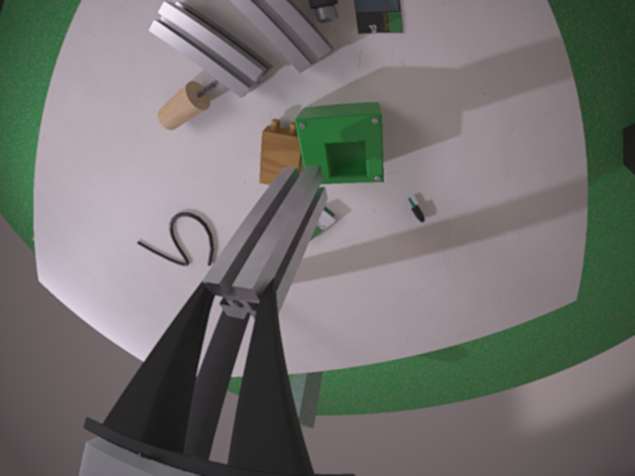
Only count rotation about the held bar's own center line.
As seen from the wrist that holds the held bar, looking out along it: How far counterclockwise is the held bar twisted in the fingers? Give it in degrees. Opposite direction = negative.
8
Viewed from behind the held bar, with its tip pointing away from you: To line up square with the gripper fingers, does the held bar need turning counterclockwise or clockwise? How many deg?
Clockwise, 8°
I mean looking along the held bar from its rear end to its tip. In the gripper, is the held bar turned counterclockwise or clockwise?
Counterclockwise
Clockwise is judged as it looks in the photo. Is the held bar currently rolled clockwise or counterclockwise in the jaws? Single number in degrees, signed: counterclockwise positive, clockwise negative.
8
